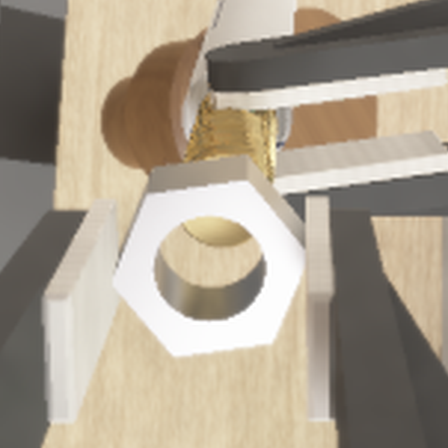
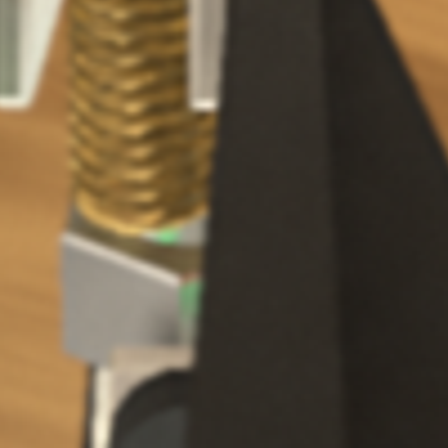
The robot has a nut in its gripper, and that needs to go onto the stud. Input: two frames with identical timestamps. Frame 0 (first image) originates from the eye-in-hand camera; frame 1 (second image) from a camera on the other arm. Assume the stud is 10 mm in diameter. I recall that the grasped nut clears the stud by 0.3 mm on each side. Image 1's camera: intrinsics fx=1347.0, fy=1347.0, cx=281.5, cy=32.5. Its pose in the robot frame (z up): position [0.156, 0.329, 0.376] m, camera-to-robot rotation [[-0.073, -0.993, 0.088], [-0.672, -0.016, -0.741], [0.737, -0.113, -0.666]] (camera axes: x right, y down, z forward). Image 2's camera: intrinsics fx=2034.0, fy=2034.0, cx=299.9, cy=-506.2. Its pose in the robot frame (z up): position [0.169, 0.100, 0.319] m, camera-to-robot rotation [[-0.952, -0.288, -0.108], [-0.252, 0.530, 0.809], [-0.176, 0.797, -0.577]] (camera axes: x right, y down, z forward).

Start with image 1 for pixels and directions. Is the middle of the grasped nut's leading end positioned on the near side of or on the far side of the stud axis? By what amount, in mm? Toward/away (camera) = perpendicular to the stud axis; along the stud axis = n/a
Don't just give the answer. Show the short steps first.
Image 1: leading end at (212, 236), stud at (222, 203)
Image 2: leading end at (191, 197), stud at (146, 190)
Let g be the gap along the axis, d the offset away from image 1's camera, and s the offset to the right in image 1
s ≈ -0.5 mm
In image 1 it looks 3.4 mm out along the axis: 0.33 g + 0.94 d + 0.01 s = 3.4
In image 2 it looks 0.5 mm out along the axis: 0.83 g - 0.11 d + 0.55 s = 0.5
Solving: g = 1.4 mm, d = 3.1 mm
=> Far side, 3.1 mm
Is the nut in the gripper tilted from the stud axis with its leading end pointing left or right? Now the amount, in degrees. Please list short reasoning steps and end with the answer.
Leading end at (212, 236)
10 mm back along its center line: (209, 275)
If it were straight, that would be at (205, 275)
The difference has a component of 4.6 px right
At about 10.96 px/mm, that's 4.6 / 10.96 = 0.4 mm
Its tail end leans asin(0.4 / 10) = 2° that way, so its leading end points left
=> Left, 2°
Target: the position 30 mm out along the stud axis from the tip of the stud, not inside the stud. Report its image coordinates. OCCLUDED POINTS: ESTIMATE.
(201, 331)
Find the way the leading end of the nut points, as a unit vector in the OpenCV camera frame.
[-0.03, -0.21, 0.98]
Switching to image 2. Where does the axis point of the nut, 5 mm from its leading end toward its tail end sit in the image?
(191, 264)
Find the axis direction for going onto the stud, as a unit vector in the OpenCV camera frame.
[0.02, -0.96, -0.26]
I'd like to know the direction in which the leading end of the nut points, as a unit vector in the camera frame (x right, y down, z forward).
[0.01, -0.97, -0.22]
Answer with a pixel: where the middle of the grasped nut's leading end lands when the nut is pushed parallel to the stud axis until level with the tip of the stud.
(191, 179)
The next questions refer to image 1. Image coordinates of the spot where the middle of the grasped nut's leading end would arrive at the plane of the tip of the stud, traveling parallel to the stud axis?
(212, 232)
